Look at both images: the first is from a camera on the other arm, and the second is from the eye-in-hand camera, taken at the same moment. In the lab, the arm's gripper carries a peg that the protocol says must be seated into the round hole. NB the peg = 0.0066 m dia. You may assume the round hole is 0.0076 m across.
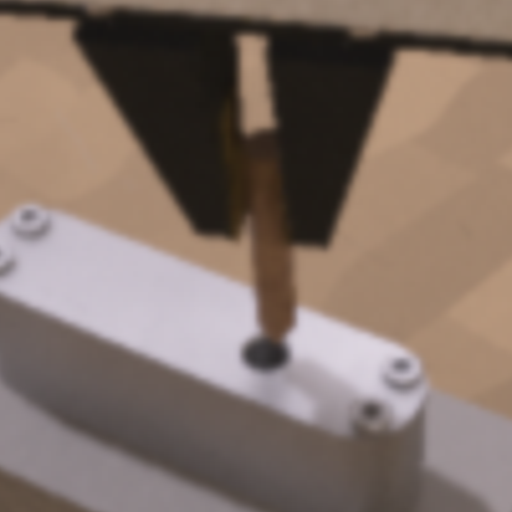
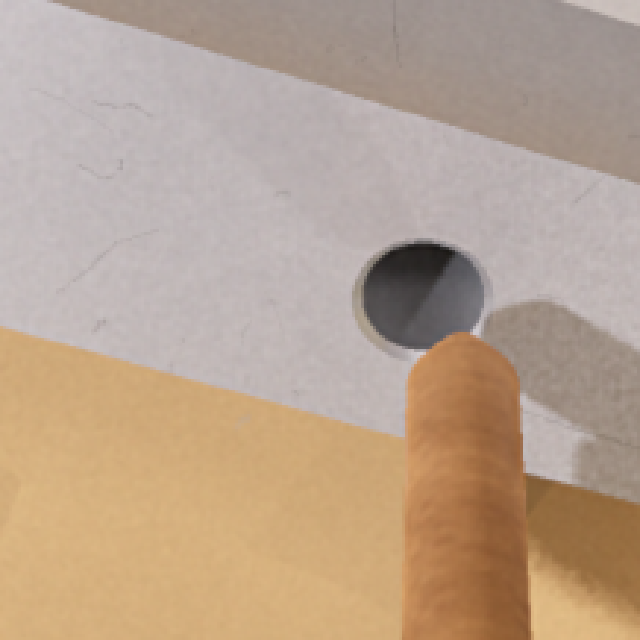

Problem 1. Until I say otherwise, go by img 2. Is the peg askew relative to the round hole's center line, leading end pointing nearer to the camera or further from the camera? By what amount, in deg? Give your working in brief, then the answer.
Leading end at x=462, y=350
20 mm back along its center line: x=465, y=563
If it were straight, that would be at x=467, y=542
The difference has a component of 21.6 px further from the camera
At about 15.5 px/mm, that's 21.6 / 15.5 = 1.4 mm
Its tail end leans asin(1.4 / 20) = 4° that way, so its leading end points nearer to the camera
Answer: Nearer, 4°
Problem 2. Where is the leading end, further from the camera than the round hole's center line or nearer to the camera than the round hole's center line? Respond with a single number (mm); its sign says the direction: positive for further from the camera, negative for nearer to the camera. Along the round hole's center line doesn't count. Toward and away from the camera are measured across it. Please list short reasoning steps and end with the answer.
Img 2: leading end at x=462, y=350, round hole at x=423, y=301
Img 1: leading end at x=278, y=335, round hole at x=266, y=352
Let g be the gap along the axis, d the offset away from img 2's camera, and s the offset to the right in img 2
s ≈ 2.3 mm
In img 2 it looks 2.9 mm out along the axis: 0.48 g + 0.88 d - 0.02 s = 2.9
In img 1 it looks 2.6 mm out along the axis: 0.67 g - 0.72 d - 0.17 s = 2.6
Solving: g = 5.1 mm, d = 0.6 mm
Answer: 0.6
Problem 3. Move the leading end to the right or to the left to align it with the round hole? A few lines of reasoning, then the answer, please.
Leading end at x=462, y=350, round hole at x=423, y=301
Gap along the axis ≈ 5.1 mm
Pushed straight in, it lands at x=461, y=309
Its miss has a component of 37.5 px to the right
Scale that way ≈ 16.18 px/mm
Offset = 37.5 / 16.18 = 2.3 mm
Answer: Left
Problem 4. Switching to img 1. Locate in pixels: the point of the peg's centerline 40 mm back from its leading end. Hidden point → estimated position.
x=265, y=165
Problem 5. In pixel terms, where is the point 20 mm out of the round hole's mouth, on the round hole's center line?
x=261, y=267
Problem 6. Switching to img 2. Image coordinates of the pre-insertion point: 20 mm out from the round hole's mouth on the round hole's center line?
x=423, y=480
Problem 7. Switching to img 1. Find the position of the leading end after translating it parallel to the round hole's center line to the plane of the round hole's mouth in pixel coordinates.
x=279, y=356
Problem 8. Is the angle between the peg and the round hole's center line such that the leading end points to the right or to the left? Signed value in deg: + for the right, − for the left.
1
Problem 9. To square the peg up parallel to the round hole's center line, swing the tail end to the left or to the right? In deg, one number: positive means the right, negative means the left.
1
